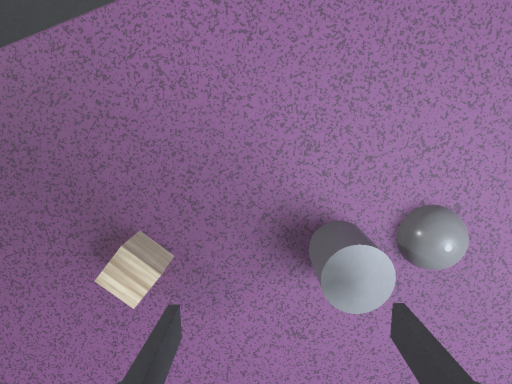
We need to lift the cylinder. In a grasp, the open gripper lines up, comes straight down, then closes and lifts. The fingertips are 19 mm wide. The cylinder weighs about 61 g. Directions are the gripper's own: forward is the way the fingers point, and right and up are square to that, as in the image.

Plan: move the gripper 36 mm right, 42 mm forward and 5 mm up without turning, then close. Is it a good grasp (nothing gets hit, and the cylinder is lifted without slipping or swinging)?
Yes

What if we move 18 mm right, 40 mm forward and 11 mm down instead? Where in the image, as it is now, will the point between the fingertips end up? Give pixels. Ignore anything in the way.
(310, 299)

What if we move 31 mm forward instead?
(281, 290)

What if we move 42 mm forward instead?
(280, 281)

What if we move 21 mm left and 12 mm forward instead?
(244, 307)

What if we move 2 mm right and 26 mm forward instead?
(285, 294)

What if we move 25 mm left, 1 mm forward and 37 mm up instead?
(233, 250)

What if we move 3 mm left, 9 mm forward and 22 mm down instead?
(278, 348)

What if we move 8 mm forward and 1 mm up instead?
(284, 309)
